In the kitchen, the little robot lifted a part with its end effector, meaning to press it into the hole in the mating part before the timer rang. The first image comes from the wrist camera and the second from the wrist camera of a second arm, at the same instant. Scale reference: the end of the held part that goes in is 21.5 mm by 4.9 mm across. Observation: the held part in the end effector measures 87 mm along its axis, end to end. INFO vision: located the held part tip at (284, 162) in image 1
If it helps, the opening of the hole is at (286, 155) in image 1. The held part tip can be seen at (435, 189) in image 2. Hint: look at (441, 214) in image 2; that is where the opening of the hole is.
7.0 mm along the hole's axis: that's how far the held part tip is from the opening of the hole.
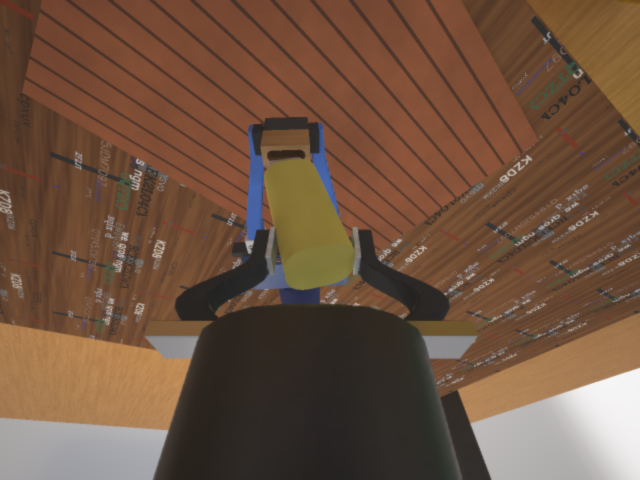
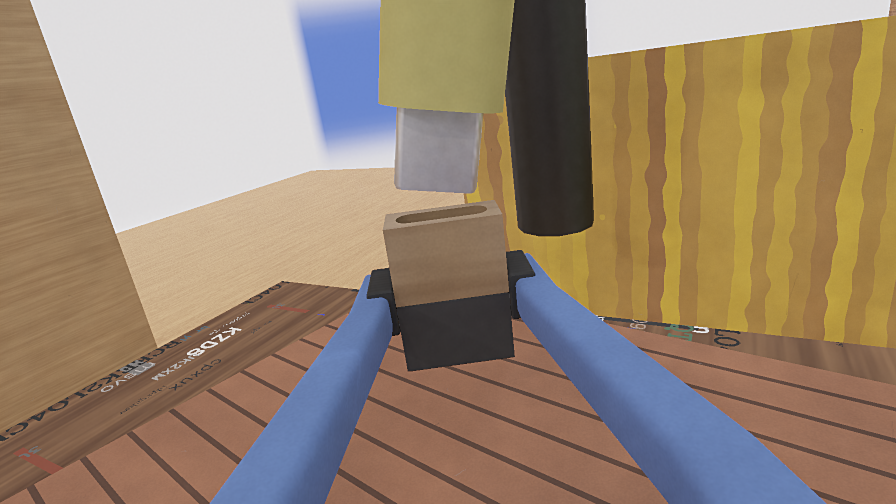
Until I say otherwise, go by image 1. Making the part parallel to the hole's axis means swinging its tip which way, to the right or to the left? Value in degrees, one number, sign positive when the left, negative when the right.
-11
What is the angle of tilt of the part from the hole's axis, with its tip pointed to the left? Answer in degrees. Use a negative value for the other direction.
11
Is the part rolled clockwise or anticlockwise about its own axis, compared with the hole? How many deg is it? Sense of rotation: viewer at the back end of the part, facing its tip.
0 degrees
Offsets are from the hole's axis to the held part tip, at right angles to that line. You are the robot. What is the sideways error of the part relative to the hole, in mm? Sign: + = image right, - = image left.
-0.7 mm
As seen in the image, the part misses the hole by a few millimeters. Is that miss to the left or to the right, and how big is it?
To the left, 0.7 mm
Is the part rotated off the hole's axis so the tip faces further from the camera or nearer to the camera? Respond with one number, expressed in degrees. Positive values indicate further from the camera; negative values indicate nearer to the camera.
1
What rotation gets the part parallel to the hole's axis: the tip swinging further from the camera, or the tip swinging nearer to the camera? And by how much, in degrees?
nearer, 1 degree
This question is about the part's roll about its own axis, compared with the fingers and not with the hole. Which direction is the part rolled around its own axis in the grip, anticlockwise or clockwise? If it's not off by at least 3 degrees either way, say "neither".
neither
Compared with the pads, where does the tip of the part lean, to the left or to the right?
left
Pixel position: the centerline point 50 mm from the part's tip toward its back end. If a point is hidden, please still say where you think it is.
(301, 212)
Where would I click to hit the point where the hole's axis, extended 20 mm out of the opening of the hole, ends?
(285, 173)
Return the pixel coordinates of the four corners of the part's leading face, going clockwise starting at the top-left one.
(268, 161), (300, 156), (301, 163), (269, 167)
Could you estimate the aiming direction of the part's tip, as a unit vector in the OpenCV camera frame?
[-0.25, -0.69, 0.68]
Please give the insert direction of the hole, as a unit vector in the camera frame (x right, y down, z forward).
[-0.06, -0.71, 0.70]
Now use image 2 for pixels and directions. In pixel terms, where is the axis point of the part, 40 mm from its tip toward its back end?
(445, 21)
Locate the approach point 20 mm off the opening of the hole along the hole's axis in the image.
(431, 138)
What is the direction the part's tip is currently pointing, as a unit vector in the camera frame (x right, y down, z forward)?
[-0.07, 0.93, 0.35]
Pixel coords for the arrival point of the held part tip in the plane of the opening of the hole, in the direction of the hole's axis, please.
(438, 215)
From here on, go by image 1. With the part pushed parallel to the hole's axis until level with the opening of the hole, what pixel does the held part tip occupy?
(285, 156)
